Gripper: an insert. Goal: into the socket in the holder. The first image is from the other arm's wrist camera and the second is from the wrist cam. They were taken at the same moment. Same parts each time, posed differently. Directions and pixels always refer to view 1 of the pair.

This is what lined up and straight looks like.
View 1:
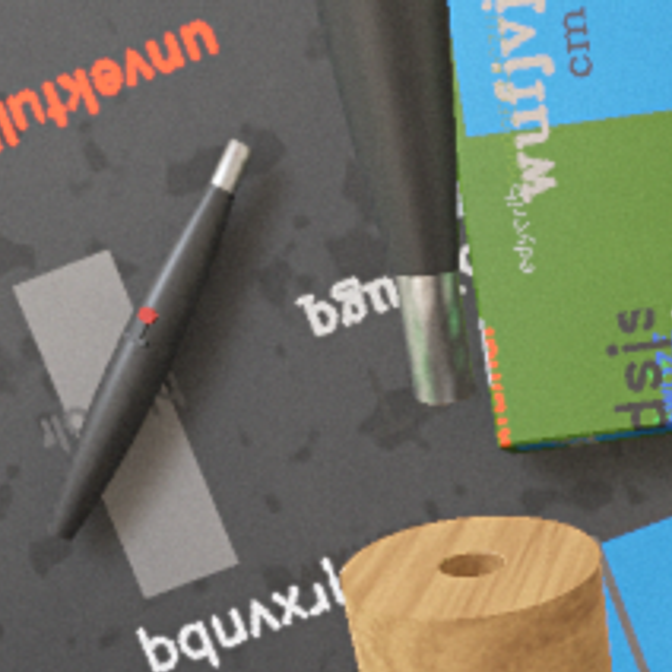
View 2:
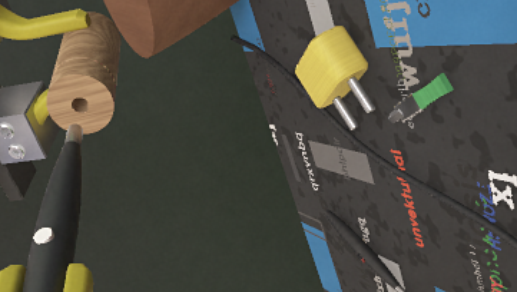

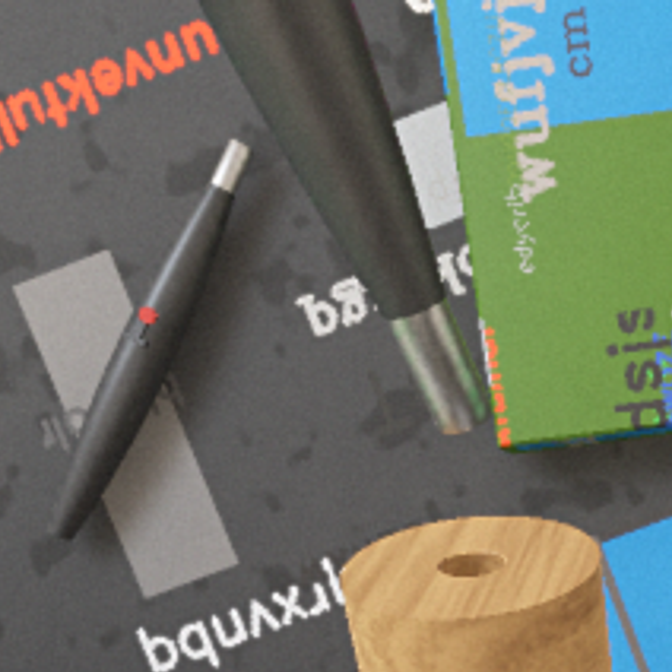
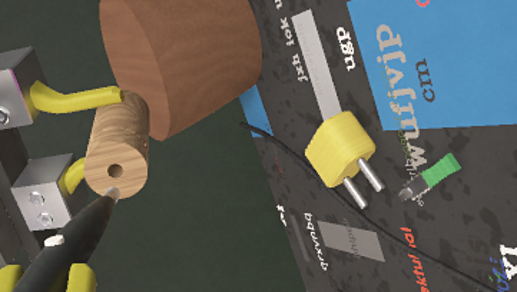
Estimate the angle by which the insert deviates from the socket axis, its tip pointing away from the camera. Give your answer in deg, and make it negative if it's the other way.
+3
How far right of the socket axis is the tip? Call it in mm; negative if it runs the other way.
+1.0
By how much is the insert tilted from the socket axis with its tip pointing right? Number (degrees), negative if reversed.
+15
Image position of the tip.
(466, 420)
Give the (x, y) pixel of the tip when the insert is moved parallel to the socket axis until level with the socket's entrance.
(488, 564)

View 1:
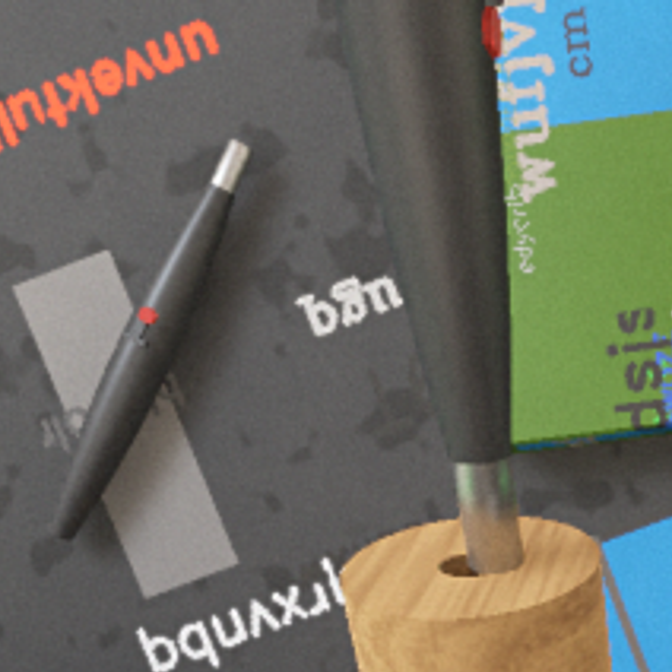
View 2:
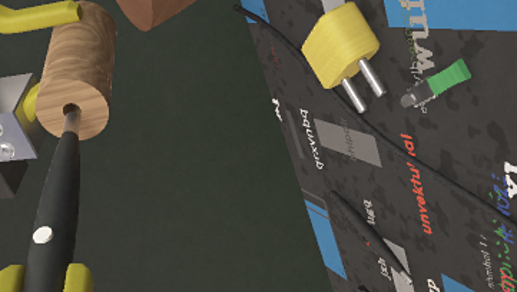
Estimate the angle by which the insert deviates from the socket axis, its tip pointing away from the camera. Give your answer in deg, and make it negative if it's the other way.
0
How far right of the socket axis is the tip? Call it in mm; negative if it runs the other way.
+1.6
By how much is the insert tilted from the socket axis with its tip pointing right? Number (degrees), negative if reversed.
0
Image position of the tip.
(496, 563)
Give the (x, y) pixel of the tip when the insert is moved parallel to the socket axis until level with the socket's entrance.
(497, 565)

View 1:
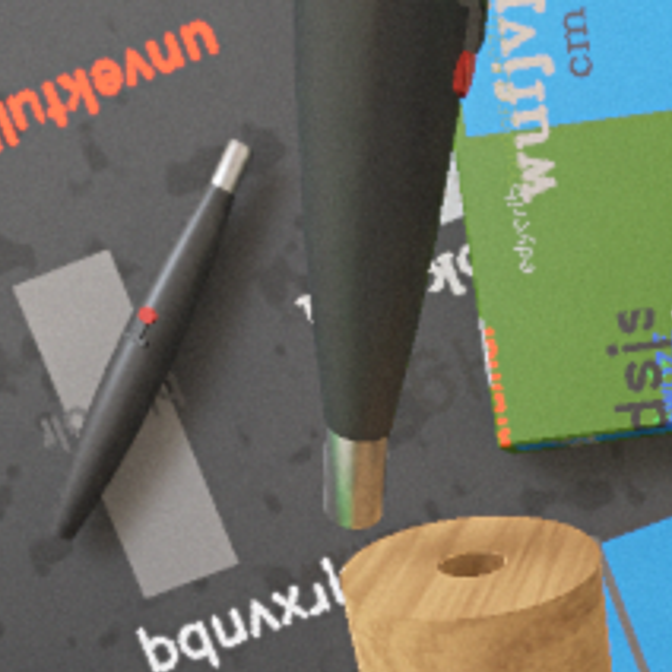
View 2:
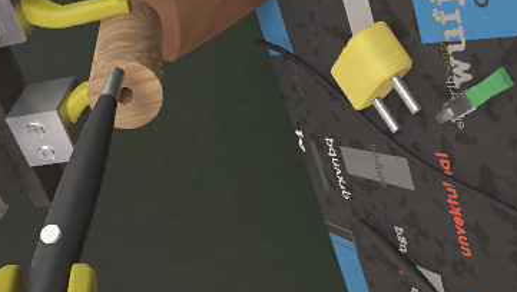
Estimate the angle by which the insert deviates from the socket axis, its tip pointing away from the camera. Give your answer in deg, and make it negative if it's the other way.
+24
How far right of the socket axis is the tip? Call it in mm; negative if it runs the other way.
-6.9
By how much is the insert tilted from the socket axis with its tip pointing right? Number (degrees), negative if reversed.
-12
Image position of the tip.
(353, 509)
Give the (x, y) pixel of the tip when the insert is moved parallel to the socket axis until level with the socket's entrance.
(363, 559)

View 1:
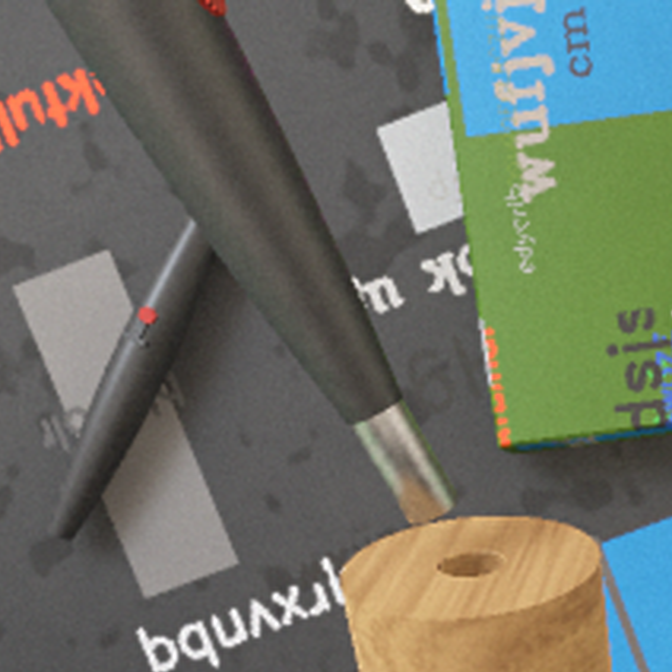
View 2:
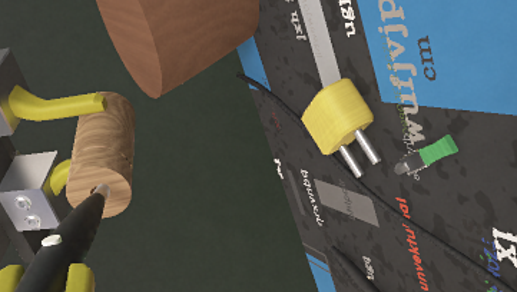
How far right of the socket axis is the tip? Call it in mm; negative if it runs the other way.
-1.9
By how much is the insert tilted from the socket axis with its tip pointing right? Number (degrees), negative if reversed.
+20
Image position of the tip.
(435, 511)
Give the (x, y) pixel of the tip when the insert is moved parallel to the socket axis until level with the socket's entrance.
(441, 549)

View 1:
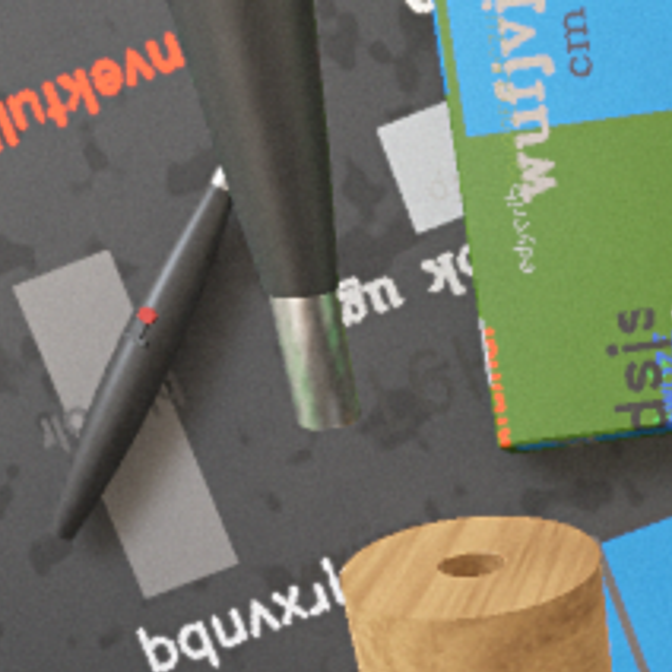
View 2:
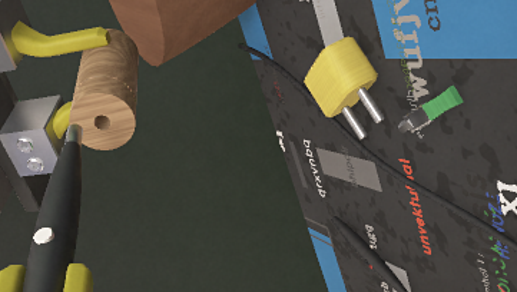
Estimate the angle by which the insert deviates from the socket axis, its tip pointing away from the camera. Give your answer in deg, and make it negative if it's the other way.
0
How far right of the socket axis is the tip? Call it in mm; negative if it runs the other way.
-7.0
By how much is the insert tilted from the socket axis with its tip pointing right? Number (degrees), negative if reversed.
0
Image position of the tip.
(329, 420)
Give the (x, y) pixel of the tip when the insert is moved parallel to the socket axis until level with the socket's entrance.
(365, 588)
